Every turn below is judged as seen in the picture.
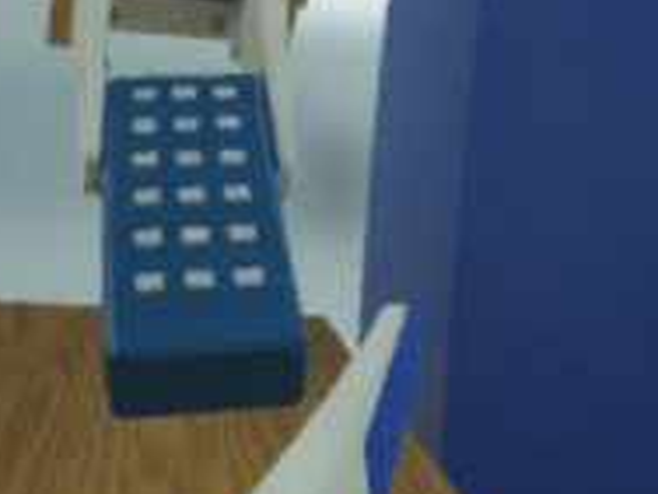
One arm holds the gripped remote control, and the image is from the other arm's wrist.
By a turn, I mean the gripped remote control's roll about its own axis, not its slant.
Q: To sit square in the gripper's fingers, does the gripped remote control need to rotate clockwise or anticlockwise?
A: clockwise
